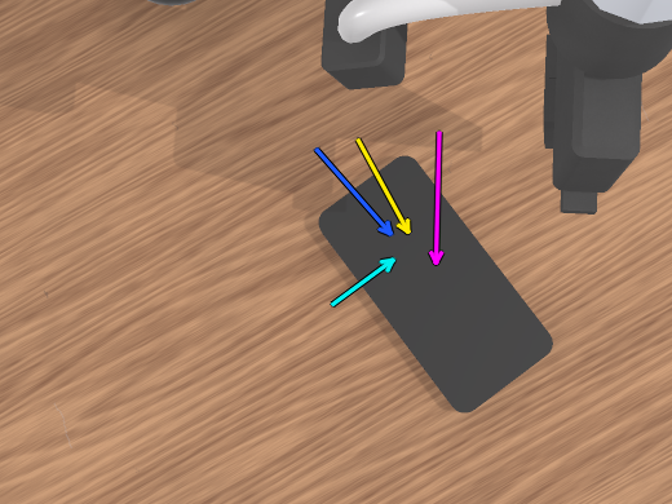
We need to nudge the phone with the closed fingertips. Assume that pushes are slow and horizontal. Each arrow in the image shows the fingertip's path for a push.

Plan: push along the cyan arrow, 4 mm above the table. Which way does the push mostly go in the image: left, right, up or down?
right

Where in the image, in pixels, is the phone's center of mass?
(434, 283)

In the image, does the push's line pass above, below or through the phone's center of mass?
Above it

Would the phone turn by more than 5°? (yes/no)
yes
